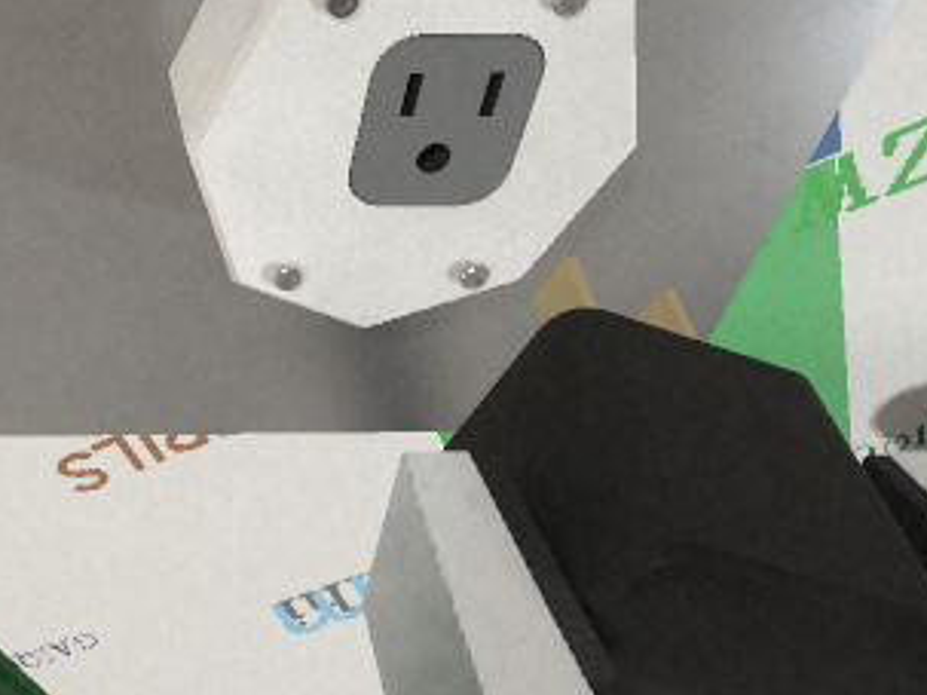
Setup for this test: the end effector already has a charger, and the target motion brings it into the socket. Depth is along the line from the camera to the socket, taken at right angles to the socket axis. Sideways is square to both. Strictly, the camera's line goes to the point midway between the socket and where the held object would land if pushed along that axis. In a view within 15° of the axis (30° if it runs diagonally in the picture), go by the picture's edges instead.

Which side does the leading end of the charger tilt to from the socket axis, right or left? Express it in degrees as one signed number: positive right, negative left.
6
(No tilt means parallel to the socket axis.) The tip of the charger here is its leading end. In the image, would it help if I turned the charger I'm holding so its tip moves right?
No
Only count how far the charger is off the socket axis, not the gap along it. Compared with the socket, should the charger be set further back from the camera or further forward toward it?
Further back
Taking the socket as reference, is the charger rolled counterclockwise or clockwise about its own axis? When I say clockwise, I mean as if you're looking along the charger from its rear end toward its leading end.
clockwise
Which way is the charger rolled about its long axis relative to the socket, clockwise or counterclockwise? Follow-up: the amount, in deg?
16 degrees clockwise
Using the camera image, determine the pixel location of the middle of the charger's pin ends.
[575, 325]
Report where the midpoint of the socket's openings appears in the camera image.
[443, 125]
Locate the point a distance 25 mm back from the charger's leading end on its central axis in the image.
[631, 469]
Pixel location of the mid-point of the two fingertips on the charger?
[641, 533]
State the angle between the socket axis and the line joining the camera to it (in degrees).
34
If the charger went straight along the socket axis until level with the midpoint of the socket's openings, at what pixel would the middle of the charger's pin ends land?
[444, 115]
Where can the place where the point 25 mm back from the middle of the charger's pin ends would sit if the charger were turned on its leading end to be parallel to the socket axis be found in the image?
[665, 470]
